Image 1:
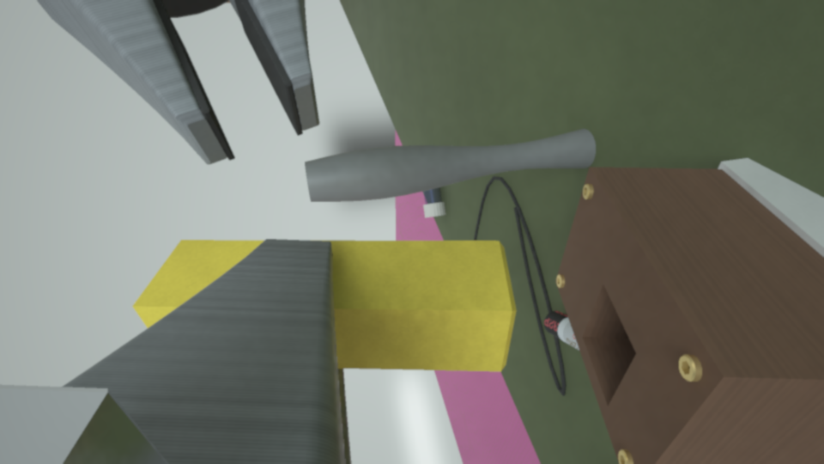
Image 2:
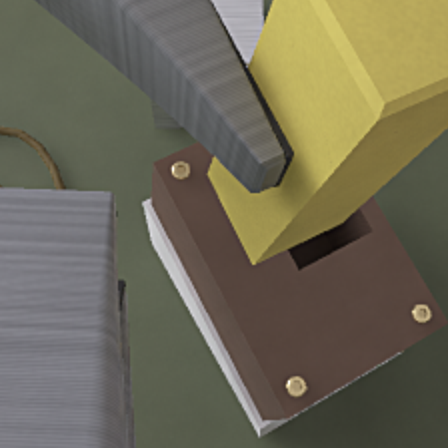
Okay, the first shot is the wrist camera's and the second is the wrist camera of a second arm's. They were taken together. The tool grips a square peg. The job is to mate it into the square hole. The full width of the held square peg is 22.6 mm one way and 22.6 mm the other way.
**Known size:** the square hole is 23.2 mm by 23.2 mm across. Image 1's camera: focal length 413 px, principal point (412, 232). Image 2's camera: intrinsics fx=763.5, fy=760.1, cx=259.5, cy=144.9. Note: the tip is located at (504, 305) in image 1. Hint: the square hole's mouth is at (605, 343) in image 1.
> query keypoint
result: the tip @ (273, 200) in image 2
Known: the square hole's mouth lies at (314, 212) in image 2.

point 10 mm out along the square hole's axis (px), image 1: (568, 343)
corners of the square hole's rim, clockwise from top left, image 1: (603, 283), (636, 353), (607, 406), (582, 336)
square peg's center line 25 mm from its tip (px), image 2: (299, 164)
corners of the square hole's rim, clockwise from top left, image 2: (256, 193), (329, 157), (373, 231), (299, 270)
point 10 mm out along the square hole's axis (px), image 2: (323, 202)
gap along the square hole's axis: 30.4 mm
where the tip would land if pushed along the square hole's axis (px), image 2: (254, 232)
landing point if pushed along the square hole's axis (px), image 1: (629, 308)
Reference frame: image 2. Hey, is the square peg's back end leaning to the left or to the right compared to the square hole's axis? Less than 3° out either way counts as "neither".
neither
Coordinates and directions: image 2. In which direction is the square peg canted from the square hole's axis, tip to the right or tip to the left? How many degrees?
left, 2°
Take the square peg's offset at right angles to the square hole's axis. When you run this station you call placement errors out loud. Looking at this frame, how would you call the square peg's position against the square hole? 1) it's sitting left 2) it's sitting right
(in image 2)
1
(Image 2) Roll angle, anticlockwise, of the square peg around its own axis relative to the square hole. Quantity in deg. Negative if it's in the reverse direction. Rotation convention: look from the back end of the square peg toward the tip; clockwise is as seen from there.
-2
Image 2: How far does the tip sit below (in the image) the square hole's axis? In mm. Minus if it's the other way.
+6.1
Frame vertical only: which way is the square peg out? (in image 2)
Toward the bottom
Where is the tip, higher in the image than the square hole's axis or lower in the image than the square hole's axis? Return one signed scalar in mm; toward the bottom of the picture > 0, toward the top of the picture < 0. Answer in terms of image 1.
-9.2
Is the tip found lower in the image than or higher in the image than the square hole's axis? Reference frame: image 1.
higher
